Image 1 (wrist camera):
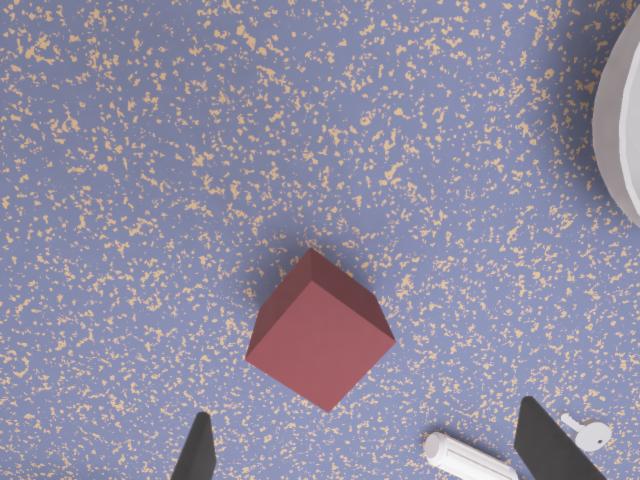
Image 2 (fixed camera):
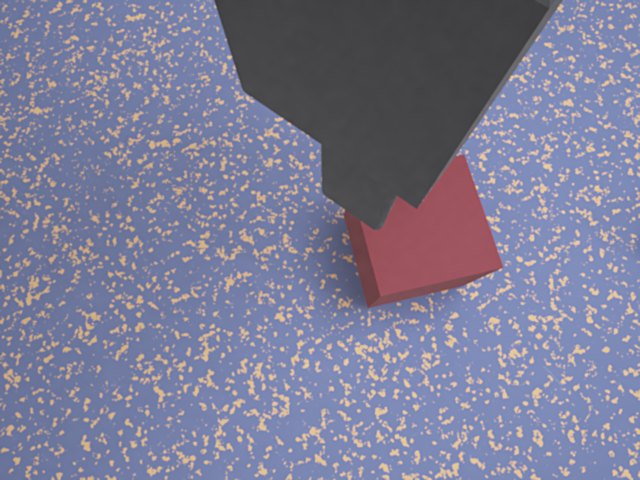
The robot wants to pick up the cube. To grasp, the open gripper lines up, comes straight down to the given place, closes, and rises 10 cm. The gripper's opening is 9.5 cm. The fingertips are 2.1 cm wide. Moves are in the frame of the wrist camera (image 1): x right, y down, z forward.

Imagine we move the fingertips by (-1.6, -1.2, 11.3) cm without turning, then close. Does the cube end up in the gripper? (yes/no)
yes

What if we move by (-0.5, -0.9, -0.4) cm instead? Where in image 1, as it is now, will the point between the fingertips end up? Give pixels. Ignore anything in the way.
(351, 405)

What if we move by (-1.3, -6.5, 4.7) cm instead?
(323, 227)
